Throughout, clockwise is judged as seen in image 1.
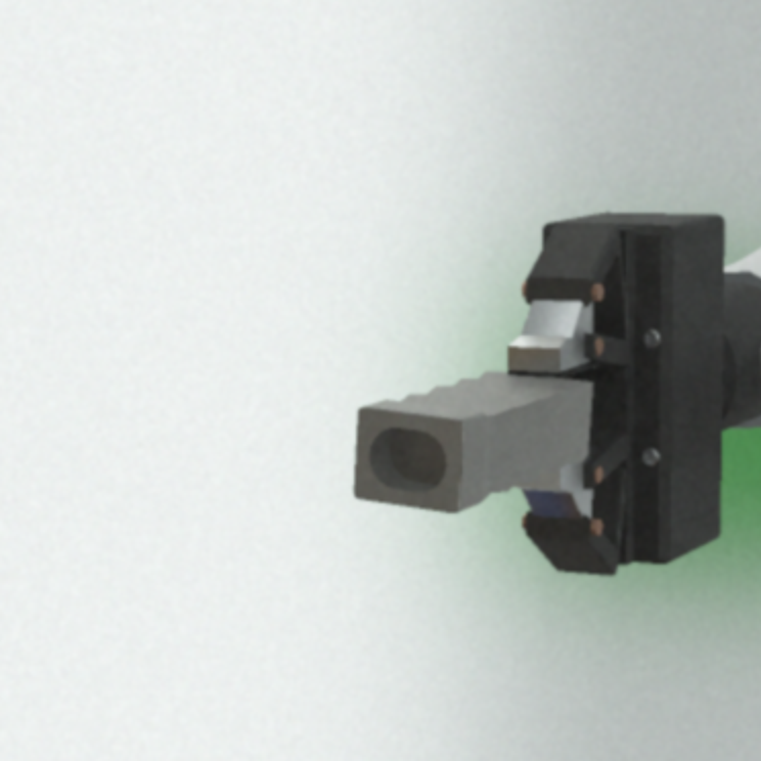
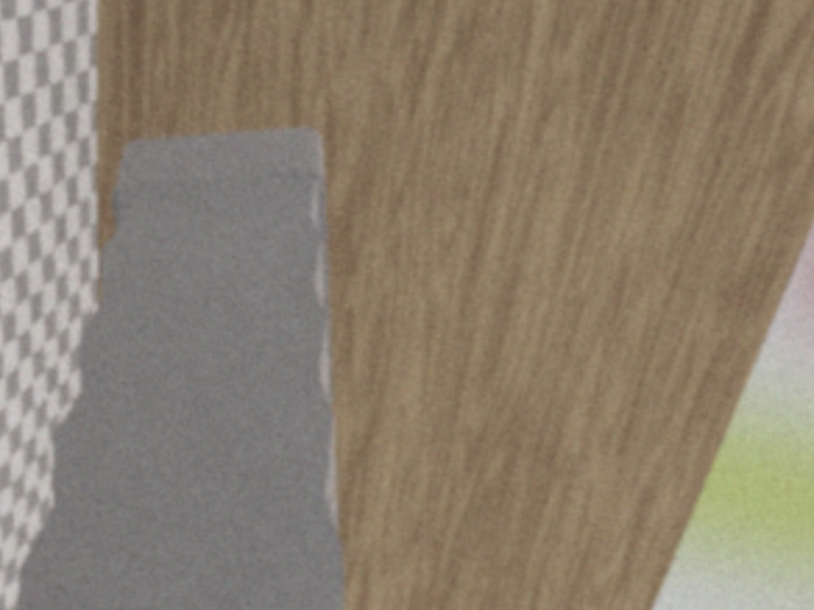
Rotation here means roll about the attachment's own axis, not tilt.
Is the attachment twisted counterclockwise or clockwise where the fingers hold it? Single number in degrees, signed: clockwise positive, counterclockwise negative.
4
